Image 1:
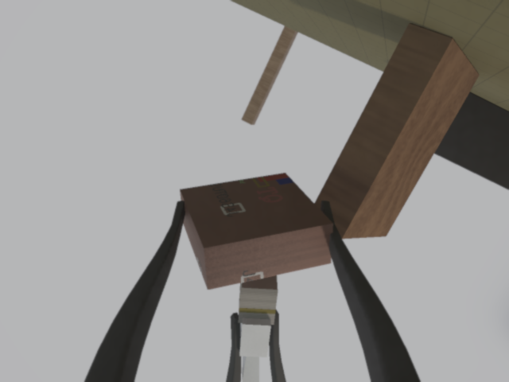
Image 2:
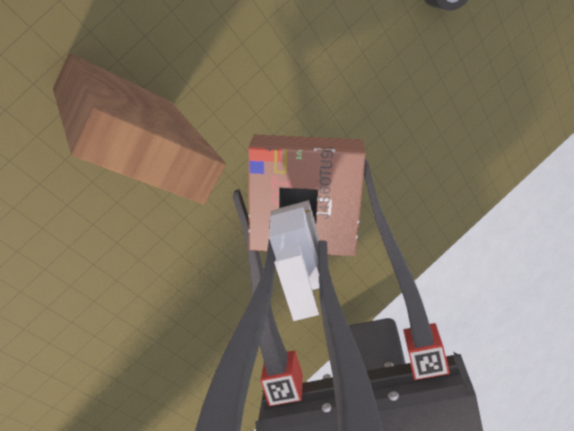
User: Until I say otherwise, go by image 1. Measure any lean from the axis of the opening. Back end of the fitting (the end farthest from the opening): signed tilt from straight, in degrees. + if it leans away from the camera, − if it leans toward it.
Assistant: 4°
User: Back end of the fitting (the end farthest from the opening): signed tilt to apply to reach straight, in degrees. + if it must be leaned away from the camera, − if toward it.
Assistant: -4°
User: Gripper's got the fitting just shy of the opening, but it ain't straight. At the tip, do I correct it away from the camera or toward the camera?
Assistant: Away
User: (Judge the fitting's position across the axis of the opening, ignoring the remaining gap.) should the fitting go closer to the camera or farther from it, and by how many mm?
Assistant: closer to the camera, 1 mm
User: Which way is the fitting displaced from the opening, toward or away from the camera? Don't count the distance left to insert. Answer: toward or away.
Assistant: away
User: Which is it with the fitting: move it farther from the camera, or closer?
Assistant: Move it closer to the camera, 1 mm.
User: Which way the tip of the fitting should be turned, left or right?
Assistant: It should be turned to the left.
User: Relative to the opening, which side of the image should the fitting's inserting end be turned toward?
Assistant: Left
